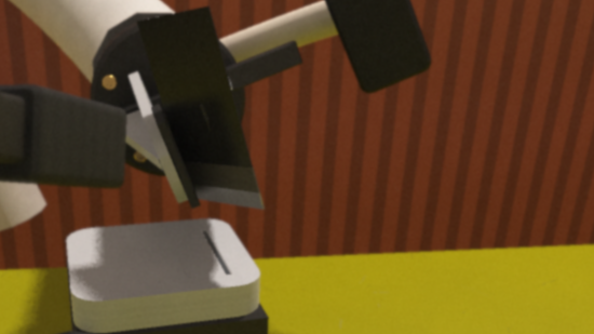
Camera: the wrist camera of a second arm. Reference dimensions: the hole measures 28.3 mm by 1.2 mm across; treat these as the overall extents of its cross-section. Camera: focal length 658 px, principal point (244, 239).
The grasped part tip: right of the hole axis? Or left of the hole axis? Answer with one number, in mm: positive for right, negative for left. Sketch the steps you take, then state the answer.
Tip at (225, 202), hole at (215, 250)
Gap along the axis ≈ 17.0 mm
Pushed straight in, it lands at (224, 266)
Its miss has a component of 9.6 px right
Scale that way ≈ 3.9 px/mm
Offset = 9.6 / 3.9 = 2.5 mm
=> +2.5

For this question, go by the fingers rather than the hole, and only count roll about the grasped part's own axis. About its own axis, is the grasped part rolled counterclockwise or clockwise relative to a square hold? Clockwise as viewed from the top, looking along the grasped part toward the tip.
Counterclockwise

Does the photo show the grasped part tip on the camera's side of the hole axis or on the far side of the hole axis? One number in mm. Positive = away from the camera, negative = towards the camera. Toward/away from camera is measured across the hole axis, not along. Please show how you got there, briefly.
Tip at (225, 202), hole at (215, 250)
Gap along the axis ≈ 17.0 mm
Pushed straight in, it lands at (224, 266)
Its miss has a component of 16.1 px towards the camera
Scale that way ≈ 1.68 px/mm
Offset = 16.1 / 1.68 = 9.6 mm
=> -9.6

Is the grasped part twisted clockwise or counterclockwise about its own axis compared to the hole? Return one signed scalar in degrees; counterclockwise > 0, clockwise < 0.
+26

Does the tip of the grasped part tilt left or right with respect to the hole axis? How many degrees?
Right, 16°

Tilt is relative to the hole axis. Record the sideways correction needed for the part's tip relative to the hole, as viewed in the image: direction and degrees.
Left, 16°

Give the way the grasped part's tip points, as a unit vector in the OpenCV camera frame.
[0.26, 0.89, 0.38]

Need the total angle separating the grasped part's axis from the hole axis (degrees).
16°
